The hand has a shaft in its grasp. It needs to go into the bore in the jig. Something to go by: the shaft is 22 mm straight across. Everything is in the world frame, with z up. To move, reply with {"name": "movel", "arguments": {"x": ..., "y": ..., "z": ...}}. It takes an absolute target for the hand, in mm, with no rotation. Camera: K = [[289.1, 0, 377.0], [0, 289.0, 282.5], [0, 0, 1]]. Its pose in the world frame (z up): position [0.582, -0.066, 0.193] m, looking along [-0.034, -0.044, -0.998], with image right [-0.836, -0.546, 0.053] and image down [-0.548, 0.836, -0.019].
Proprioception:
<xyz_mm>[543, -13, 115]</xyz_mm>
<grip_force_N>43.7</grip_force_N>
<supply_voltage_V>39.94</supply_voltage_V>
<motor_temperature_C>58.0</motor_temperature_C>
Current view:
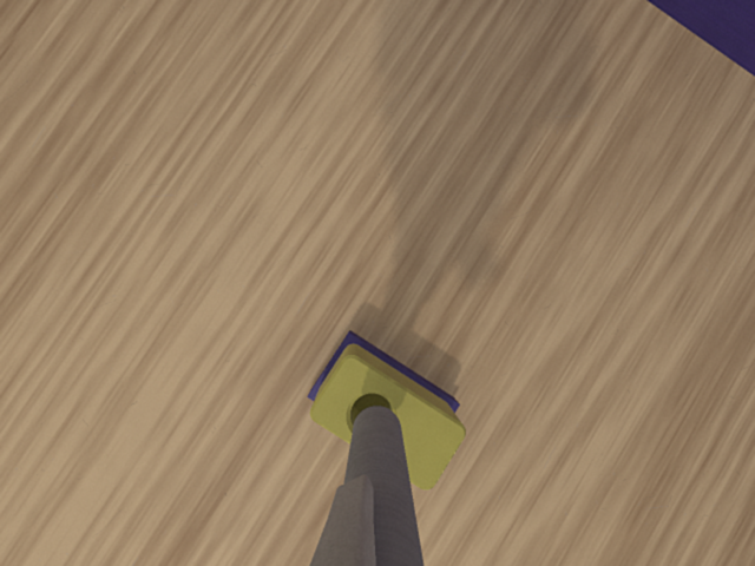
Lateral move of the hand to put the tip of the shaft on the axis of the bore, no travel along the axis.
{"name": "movel", "arguments": {"x": 544, "y": -11, "z": 115}}
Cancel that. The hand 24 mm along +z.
{"name": "movel", "arguments": {"x": 543, "y": -13, "z": 139}}
